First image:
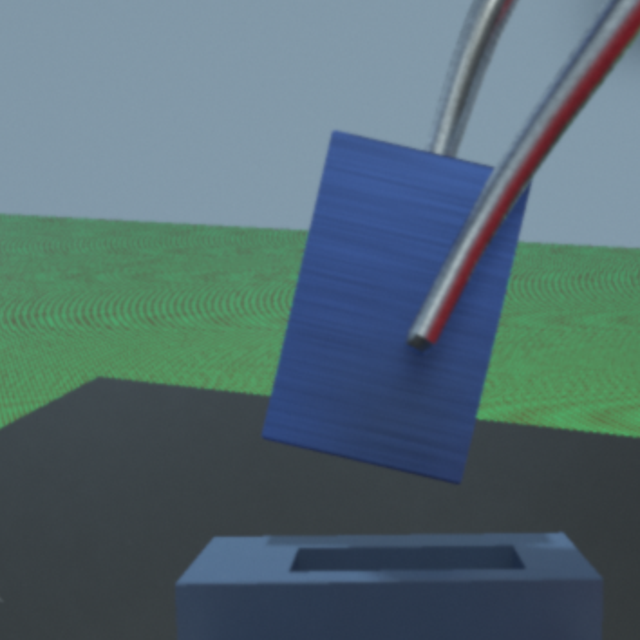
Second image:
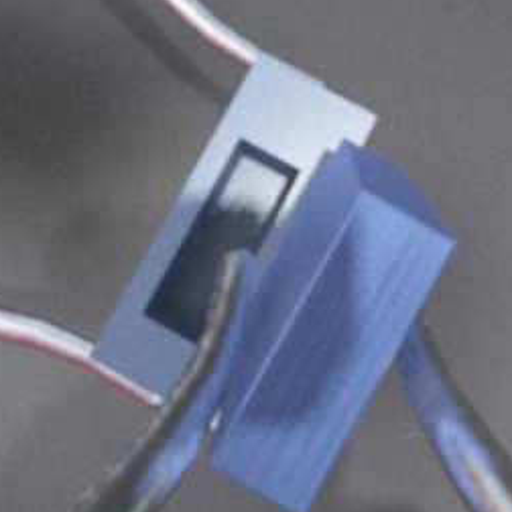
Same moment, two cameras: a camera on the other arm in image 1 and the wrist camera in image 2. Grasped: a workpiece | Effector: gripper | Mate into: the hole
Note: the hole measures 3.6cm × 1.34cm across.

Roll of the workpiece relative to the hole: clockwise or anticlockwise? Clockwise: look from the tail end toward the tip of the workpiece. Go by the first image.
Clockwise
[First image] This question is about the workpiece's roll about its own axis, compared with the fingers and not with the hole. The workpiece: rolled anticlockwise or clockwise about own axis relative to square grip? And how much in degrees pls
29.4° clockwise
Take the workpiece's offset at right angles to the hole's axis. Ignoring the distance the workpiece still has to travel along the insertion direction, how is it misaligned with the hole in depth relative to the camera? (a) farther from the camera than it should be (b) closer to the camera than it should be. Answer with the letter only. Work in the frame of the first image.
a
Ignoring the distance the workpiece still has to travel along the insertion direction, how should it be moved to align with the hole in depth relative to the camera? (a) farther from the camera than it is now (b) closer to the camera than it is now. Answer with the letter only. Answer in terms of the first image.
b
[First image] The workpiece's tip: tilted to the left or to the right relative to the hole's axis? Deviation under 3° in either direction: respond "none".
Left
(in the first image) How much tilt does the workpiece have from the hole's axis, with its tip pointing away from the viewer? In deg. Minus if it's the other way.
-5.6
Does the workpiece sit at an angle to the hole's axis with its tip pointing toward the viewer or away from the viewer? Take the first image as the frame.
Toward
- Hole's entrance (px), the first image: (406, 557)
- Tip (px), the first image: (362, 459)
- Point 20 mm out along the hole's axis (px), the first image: (405, 433)
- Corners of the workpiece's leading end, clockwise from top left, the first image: (263, 439), (274, 437), (453, 479), (457, 484)
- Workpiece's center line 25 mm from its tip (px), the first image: (394, 322)
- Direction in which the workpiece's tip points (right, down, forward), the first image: [-0.23, 0.97, 0.02]
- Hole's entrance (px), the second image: (223, 240)
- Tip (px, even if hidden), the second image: (323, 243)
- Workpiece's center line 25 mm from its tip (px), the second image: (327, 283)
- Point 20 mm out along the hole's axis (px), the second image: (216, 235)
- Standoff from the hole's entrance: 13.3 mm
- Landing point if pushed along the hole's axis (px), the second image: (320, 245)
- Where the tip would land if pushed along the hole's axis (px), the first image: (363, 533)
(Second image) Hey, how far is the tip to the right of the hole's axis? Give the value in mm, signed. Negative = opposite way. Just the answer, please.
17.7
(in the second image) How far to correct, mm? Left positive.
17.7 mm
